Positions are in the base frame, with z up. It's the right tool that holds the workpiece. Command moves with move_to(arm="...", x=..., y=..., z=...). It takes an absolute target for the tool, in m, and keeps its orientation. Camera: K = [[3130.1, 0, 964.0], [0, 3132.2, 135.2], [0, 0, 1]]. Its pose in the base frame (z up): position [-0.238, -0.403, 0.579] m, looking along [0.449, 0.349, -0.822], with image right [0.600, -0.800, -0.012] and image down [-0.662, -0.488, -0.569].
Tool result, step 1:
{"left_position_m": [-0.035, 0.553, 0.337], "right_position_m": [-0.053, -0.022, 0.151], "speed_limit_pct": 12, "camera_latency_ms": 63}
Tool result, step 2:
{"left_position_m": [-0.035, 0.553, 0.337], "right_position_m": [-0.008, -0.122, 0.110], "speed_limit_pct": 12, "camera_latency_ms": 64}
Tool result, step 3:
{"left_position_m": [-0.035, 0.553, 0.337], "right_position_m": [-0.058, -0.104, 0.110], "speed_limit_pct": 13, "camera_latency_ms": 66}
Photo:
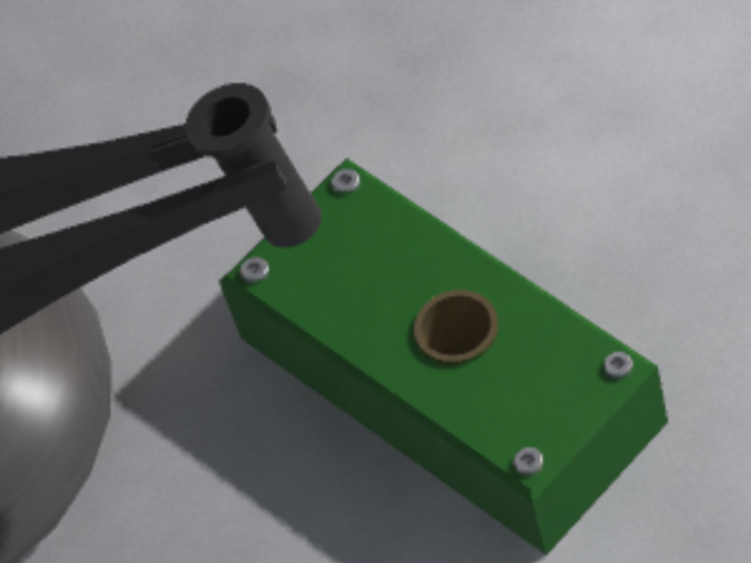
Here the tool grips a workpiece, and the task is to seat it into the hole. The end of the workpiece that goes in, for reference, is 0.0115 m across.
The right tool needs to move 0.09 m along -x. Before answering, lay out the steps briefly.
Now at [-0.058, -0.104, 0.110]
Move by [-0.090, 0.000, 0.000]
x: -0.058 - 0.090 = -0.148
y: -0.104 + 0.000 = -0.104
z: 0.110 + 0.000 = 0.110
Final answer: move_to(arm="right", x=-0.148, y=-0.104, z=0.110)
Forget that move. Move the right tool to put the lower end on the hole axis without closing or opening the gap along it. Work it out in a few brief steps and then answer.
Now at [-0.058, -0.104, 0.110]
Move by [0.018, -0.017, 0.000]
x: -0.058 + 0.018 = -0.040
y: -0.104 - 0.017 = -0.121
z: 0.110 + 0.000 = 0.110
Final answer: move_to(arm="right", x=-0.040, y=-0.121, z=0.110)
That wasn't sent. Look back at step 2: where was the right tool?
[-0.008, -0.122, 0.110]
